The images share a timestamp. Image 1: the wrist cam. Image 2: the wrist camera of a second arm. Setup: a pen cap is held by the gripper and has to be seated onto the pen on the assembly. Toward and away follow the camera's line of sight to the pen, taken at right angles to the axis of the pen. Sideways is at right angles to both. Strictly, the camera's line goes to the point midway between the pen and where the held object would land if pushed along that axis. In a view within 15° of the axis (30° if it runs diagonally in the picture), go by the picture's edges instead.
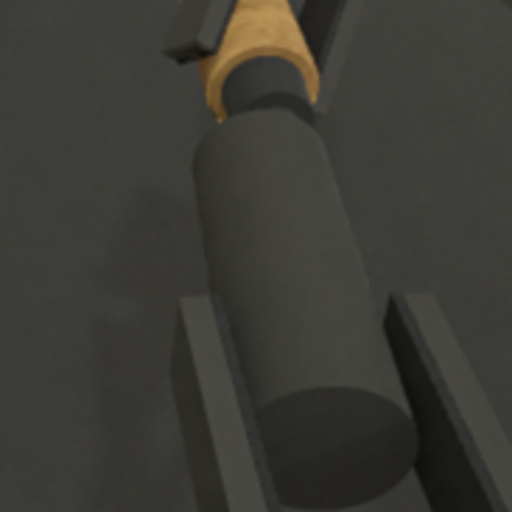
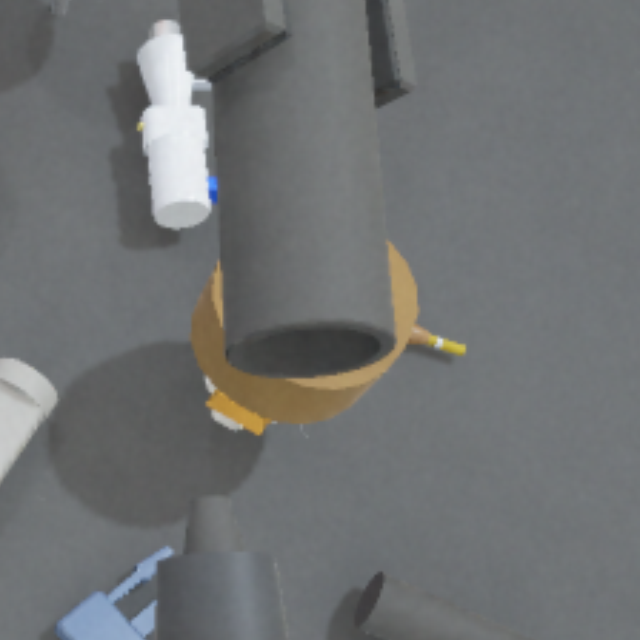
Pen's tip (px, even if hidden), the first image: [283, 150]
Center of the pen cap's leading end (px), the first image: [258, 164]
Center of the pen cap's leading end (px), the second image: [309, 352]
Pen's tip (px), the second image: [209, 500]
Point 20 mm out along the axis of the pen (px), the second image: [197, 339]
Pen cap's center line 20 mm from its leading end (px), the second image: [298, 200]
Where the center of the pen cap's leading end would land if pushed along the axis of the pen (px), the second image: [323, 493]
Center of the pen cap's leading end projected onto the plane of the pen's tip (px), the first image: [239, 100]
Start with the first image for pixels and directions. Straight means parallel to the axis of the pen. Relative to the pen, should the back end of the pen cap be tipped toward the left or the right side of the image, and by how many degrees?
Toward the right side, 2 degrees
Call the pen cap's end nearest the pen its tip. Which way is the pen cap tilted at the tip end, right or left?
Right
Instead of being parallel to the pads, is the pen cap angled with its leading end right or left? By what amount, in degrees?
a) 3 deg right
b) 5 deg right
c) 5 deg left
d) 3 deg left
b
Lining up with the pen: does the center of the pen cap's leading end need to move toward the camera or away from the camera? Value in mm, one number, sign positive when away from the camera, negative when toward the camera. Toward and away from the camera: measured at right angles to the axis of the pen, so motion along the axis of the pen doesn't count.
11.9
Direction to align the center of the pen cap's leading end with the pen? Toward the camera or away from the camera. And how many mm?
11.9 mm away
